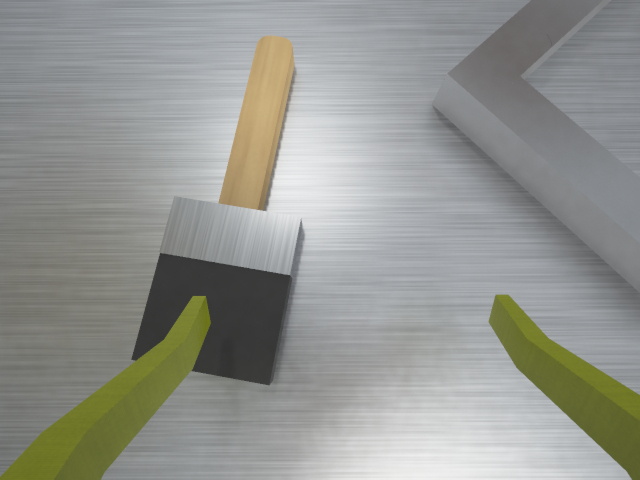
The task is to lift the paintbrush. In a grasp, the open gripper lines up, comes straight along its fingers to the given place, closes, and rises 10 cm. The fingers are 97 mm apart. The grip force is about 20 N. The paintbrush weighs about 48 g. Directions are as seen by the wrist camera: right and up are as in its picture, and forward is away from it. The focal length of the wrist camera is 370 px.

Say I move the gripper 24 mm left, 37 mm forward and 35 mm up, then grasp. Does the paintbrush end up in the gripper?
No.

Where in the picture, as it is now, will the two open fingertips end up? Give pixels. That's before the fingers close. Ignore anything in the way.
(178, 214) and (397, 213)

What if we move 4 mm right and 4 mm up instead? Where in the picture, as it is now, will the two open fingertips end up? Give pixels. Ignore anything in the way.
(220, 297) and (503, 296)

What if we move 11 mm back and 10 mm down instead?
(197, 349) and (508, 348)

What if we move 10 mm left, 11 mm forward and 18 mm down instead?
(191, 353) and (452, 352)

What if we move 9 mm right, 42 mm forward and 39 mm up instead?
(256, 207) and (468, 206)

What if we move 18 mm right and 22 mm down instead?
(261, 374) and (545, 373)

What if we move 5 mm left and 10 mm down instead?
(195, 339) and (478, 338)
